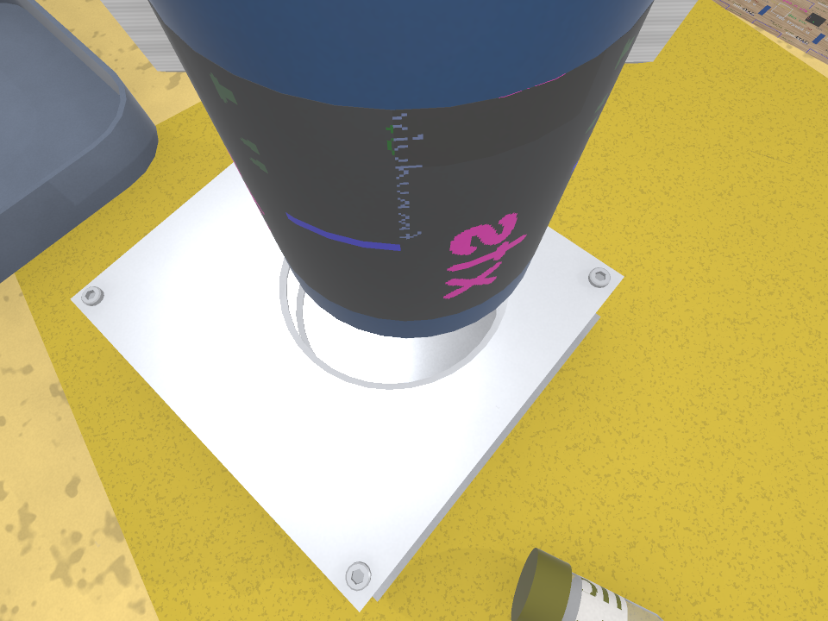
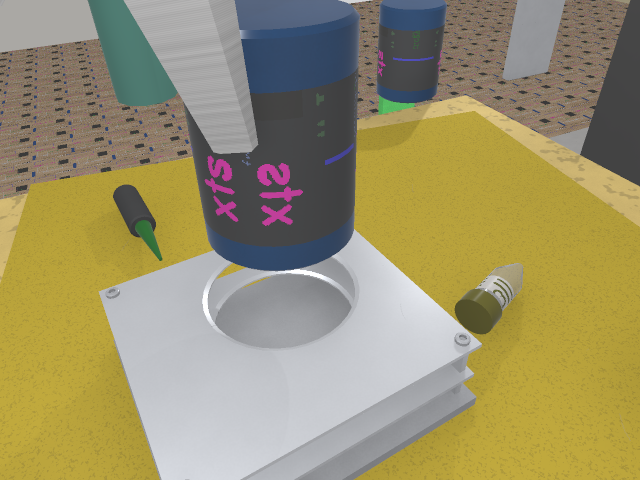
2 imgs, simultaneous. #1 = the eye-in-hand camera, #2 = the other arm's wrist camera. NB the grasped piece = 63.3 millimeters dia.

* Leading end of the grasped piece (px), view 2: [281, 228]
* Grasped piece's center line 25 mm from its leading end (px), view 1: [408, 157]
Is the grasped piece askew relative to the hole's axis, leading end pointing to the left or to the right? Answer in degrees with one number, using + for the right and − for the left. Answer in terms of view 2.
-1
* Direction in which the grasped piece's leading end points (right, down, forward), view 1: [0.00, 0.38, 0.92]
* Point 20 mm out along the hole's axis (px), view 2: [277, 256]
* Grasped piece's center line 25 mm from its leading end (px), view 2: [277, 177]
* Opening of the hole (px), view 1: [393, 275]
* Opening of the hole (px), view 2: [281, 289]
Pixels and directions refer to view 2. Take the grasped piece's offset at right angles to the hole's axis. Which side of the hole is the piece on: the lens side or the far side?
the far side
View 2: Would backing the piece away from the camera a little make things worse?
Yes
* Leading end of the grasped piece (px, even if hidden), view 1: [409, 222]
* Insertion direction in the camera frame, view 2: [0.03, 0.79, 0.61]
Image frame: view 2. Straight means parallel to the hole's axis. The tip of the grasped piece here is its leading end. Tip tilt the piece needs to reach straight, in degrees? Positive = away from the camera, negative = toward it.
+3°
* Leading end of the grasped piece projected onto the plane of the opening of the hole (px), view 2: [286, 279]
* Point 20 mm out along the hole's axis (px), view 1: [386, 243]
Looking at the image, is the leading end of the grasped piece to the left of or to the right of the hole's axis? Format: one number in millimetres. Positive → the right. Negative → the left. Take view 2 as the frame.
+3
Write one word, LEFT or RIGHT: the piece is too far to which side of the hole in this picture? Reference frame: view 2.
RIGHT
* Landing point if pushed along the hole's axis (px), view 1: [415, 274]
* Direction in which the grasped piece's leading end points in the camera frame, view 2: [0.02, 0.82, 0.57]
